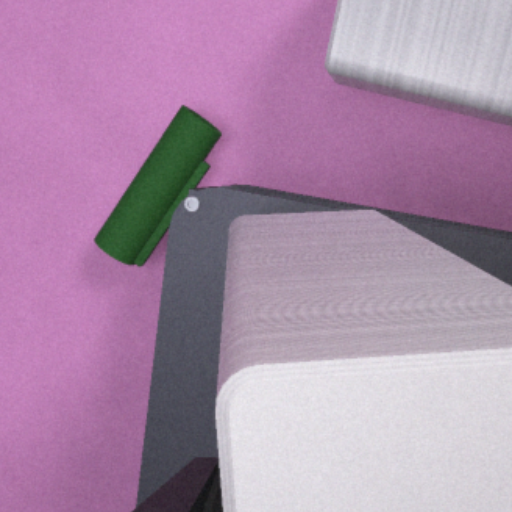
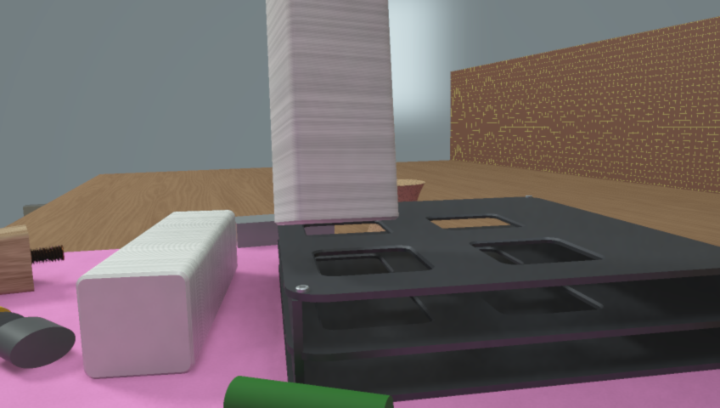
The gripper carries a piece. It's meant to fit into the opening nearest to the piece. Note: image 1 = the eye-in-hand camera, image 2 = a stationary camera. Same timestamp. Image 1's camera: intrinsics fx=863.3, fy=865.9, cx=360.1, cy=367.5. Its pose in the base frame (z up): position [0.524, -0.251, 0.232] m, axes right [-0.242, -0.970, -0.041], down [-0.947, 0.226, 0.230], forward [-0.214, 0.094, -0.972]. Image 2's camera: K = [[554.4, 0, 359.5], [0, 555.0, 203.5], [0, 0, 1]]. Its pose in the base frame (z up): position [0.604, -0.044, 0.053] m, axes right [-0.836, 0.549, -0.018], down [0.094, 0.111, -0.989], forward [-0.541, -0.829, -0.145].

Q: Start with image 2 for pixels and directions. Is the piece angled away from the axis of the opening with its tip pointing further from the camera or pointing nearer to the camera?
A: Nearer
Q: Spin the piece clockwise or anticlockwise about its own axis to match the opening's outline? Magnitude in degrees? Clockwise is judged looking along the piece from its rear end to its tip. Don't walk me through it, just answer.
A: 12° clockwise
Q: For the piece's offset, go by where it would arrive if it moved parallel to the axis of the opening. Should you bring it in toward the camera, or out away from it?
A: Out away from it
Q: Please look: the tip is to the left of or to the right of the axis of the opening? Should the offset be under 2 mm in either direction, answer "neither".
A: Left
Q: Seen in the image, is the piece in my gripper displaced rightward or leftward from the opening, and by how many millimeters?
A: Leftward, 13 mm
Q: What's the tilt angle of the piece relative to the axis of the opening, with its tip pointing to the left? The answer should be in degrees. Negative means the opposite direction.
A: -1
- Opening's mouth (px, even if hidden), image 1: (307, 330)
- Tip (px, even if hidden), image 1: (310, 290)
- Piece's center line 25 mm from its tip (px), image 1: (319, 309)
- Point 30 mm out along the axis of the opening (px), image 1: (294, 353)
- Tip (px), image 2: (334, 222)
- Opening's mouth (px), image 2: (369, 259)
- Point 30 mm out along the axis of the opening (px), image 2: (368, 181)
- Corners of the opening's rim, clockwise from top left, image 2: (312, 250), (407, 245), (435, 269), (322, 276)
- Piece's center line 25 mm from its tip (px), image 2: (331, 156)
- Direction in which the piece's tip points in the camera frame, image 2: [0.05, 1.00, -0.03]
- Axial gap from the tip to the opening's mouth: 15 mm
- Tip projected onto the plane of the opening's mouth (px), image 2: (335, 261)
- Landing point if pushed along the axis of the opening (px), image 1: (316, 282)
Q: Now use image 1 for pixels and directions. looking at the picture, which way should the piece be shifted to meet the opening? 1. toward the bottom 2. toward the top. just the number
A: 1
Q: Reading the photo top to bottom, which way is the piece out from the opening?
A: Toward the top
